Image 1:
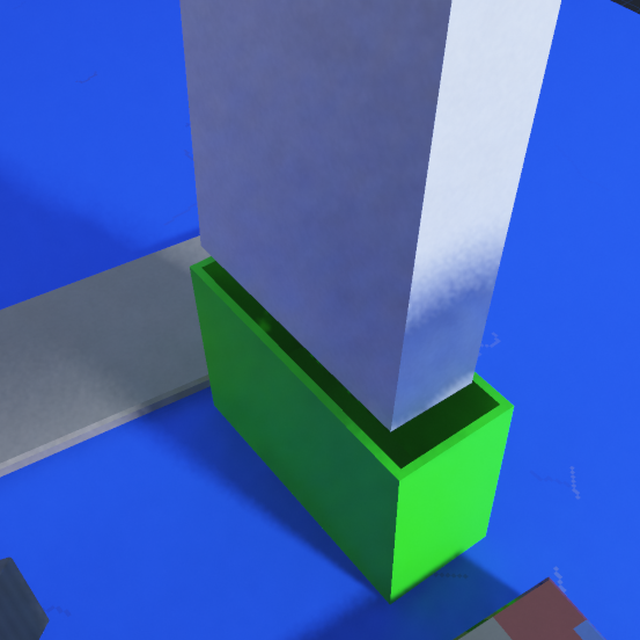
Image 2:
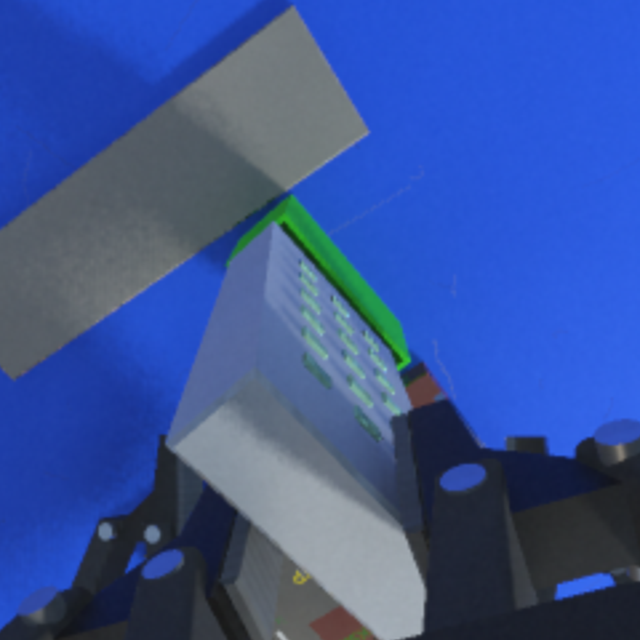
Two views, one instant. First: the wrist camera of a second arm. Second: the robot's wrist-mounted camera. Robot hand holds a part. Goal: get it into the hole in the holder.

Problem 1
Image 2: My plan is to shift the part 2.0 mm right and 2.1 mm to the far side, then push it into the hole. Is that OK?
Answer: No. Swing the part's rear end 3.0 degrees left, pivoting on its leading end. Then make that move, and guide it straight in.

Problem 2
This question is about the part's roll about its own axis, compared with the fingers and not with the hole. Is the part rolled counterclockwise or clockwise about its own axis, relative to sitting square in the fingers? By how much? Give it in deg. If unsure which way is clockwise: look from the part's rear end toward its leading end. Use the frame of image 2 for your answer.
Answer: 21.1 degrees counterclockwise
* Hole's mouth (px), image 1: (341, 331)
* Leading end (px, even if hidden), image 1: (328, 314)
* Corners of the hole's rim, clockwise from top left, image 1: (201, 267), (294, 222), (500, 404), (400, 469)
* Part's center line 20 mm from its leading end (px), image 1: (335, 190)
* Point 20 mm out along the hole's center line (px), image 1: (340, 211)
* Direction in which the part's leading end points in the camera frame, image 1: [-0.06, 0.64, 0.77]
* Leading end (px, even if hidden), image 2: (312, 306)
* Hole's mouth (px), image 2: (320, 314)
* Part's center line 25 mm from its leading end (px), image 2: (316, 339)
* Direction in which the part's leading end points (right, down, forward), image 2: [-0.05, -0.40, 0.92]
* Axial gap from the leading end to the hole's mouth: 0.9 mm
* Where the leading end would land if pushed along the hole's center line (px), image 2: (312, 305)
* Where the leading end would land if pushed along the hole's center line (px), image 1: (328, 319)

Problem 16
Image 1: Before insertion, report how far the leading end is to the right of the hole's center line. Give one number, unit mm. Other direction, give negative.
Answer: -1.7

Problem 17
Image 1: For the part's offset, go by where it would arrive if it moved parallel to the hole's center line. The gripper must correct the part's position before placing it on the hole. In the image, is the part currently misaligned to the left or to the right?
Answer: To the left
